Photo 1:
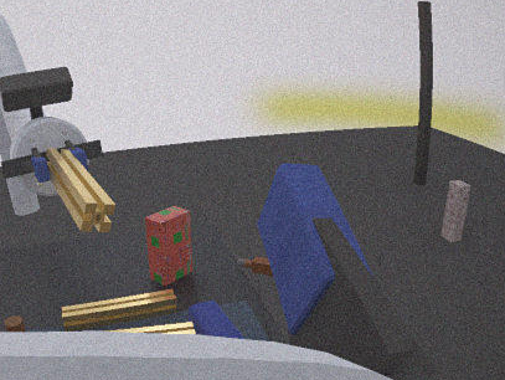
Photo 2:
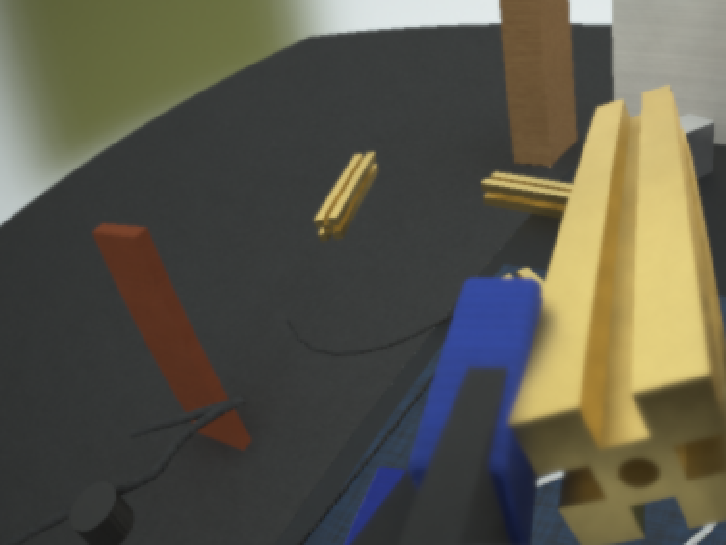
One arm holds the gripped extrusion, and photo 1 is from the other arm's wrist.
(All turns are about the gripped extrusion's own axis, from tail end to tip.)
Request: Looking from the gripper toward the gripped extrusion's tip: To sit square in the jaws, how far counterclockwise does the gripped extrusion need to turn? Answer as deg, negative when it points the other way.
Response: -19
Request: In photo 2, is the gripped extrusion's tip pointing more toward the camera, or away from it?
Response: away
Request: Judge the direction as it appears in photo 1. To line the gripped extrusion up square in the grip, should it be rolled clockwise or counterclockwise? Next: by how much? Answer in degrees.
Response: 19 degrees counterclockwise
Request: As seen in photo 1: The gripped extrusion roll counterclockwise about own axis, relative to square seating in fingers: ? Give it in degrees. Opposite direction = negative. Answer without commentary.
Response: -19
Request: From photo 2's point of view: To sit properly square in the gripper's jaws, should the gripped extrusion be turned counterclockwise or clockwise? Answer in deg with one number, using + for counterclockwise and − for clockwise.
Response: -19
